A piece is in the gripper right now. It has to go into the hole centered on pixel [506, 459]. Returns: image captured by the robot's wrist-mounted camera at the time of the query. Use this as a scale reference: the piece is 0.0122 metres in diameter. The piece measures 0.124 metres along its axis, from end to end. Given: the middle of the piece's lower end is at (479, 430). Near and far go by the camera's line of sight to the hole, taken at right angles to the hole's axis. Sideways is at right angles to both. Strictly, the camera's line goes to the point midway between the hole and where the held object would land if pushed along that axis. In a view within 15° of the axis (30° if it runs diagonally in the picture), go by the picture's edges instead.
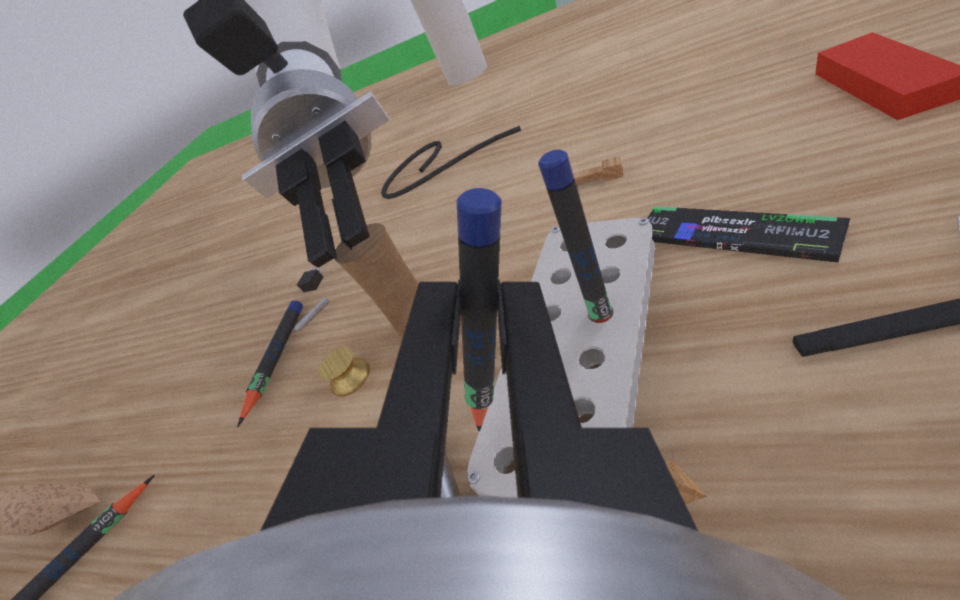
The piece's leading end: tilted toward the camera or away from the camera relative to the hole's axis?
away

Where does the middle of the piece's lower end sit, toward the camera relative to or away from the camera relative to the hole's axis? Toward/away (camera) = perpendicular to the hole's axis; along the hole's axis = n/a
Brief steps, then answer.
Leading end at (479, 430), hole at (506, 459)
Gap along the axis ≈ 11.3 mm
Pushed straight in, it lands at (487, 441)
Its miss has a component of 25.8 px away from the camera
Scale that way ≈ 1.88 px/mm
Offset = 25.8 / 1.88 = 13.7 mm
Answer: away

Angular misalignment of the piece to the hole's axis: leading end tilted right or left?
left

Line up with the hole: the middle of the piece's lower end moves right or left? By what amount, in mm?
right, 1.5 mm
